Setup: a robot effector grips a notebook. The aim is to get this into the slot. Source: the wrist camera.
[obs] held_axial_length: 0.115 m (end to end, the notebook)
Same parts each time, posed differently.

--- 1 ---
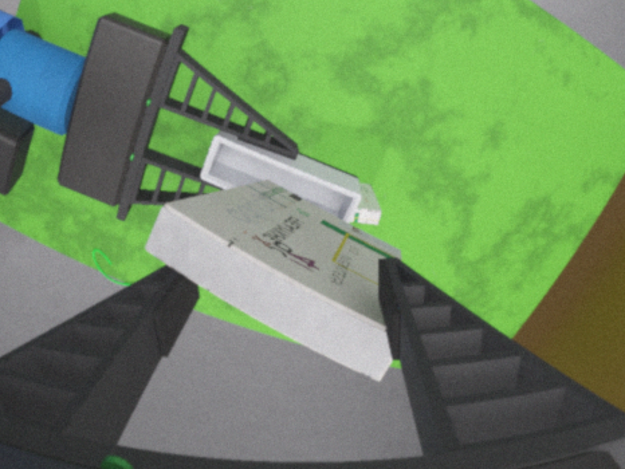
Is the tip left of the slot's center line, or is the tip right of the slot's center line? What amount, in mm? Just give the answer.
right, 27.3 mm
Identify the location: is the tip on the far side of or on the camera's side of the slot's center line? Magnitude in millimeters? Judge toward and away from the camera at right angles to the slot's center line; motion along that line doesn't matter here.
far side, 7.4 mm
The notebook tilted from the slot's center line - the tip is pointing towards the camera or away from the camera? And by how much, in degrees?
away, 16°
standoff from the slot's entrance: 27.5 mm

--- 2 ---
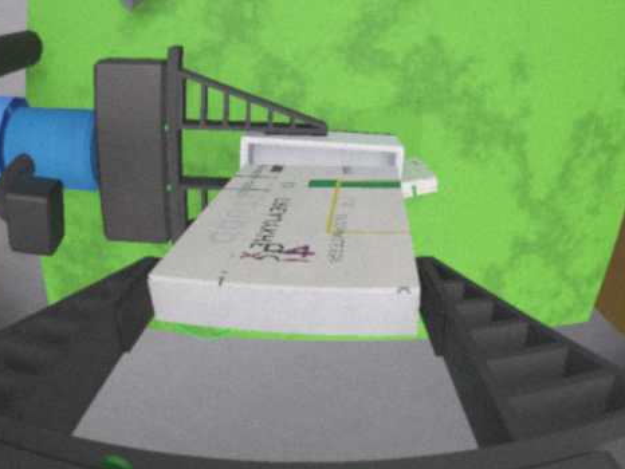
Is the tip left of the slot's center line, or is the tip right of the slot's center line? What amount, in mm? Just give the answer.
right, 0.2 mm
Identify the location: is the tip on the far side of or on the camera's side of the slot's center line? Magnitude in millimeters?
far side, 0.9 mm
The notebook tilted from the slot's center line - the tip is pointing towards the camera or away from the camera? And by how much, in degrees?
0°
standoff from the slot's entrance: 19.9 mm

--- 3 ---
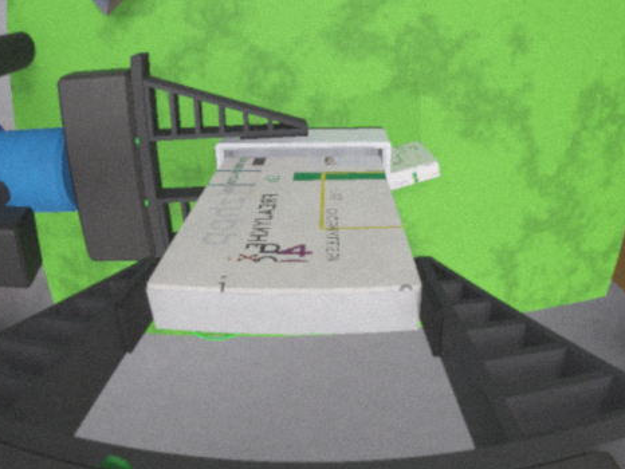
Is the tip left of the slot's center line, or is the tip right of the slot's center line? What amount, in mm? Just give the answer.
0.0 mm
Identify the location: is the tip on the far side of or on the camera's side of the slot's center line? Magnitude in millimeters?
0.0 mm
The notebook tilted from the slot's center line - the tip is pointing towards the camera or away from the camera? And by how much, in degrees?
0°
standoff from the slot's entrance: 2.5 mm

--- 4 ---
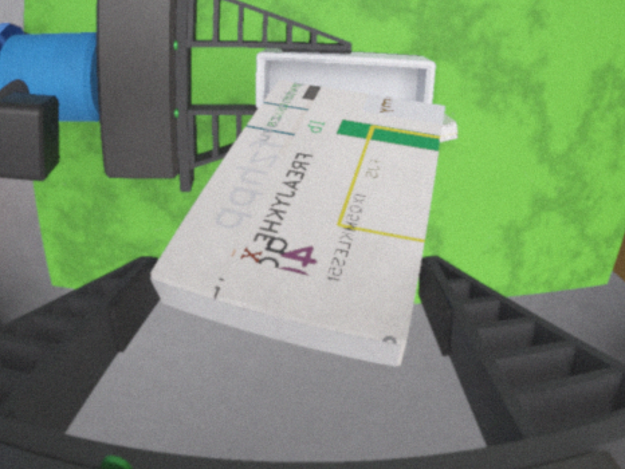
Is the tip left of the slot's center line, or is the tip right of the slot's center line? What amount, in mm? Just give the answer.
right, 5.6 mm
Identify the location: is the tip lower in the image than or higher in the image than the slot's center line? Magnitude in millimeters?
lower, 6.7 mm
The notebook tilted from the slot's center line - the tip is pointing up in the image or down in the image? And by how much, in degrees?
up, 21°
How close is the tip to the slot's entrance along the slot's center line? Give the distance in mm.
Unclear from nearly end-on: about 0 to 23 mm. A look from the side would help.

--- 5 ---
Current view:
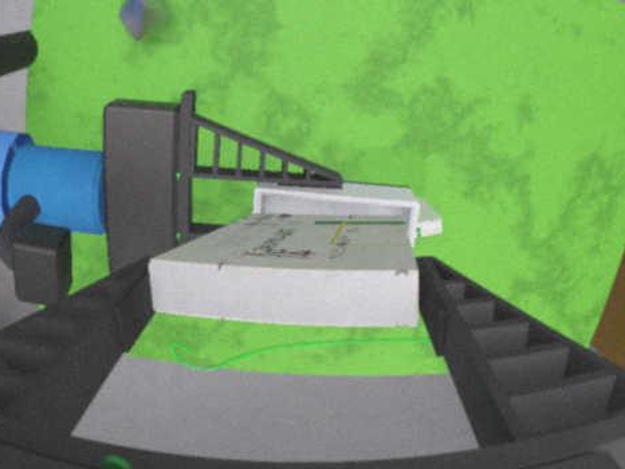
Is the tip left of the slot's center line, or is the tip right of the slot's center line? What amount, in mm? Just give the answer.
left, 4.1 mm
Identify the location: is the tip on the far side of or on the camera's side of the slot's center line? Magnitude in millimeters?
far side, 0.6 mm
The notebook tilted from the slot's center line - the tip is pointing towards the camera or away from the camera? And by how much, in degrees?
away, 13°
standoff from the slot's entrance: 11.5 mm
